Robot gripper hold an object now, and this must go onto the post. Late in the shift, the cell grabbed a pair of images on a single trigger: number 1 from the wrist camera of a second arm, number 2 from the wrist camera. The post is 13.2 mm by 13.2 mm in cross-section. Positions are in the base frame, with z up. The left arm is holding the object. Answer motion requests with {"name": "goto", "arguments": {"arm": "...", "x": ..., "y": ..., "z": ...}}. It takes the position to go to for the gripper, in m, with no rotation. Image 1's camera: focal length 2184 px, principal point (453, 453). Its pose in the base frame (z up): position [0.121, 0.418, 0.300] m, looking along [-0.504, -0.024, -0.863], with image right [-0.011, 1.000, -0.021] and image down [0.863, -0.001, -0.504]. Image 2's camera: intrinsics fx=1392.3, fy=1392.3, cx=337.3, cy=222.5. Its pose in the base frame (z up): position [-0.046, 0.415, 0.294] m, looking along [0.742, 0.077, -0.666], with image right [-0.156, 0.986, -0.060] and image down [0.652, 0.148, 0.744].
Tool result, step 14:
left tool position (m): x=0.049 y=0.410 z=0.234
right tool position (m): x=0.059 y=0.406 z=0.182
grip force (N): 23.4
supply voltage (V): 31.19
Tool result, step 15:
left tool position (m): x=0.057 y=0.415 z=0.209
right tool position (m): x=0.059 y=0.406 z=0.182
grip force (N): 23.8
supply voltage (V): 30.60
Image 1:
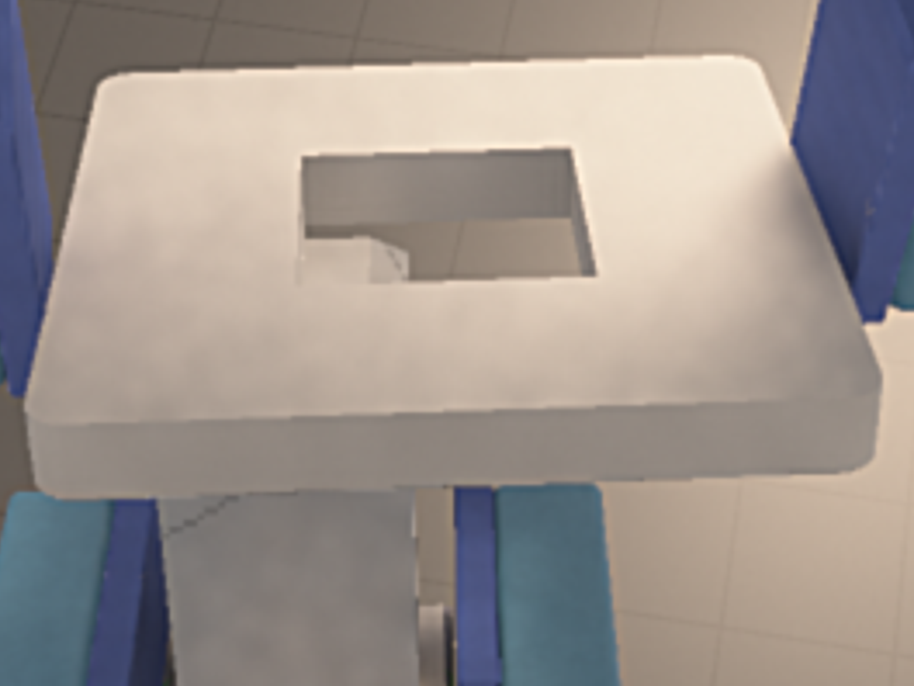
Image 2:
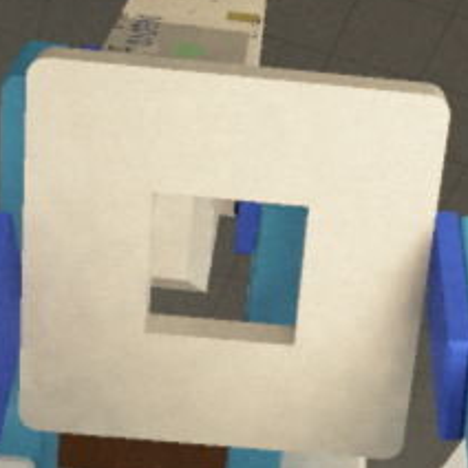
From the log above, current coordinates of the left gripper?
x=0.057 y=0.415 z=0.209
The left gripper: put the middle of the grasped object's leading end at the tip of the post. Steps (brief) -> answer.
Now at x=0.057 y=0.415 z=0.209
Move by x=-0.001 y=-0.008 z=-0.001
x: 0.057 - 0.001 = 0.056
y: 0.415 - 0.008 = 0.407
z: 0.209 - 0.001 = 0.208
Answer: {"name": "goto", "arguments": {"arm": "left", "x": 0.056, "y": 0.407, "z": 0.208}}
